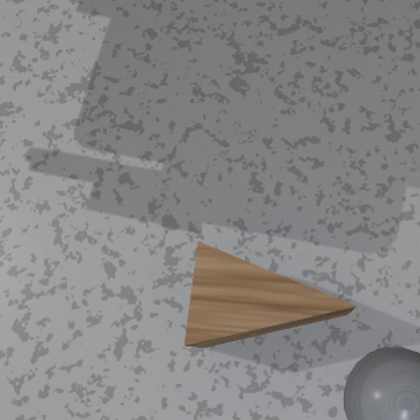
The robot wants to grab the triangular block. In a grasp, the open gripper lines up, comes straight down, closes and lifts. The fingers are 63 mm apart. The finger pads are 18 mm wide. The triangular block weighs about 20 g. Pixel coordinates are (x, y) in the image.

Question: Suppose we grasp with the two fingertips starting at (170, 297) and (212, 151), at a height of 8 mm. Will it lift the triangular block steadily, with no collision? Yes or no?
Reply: No
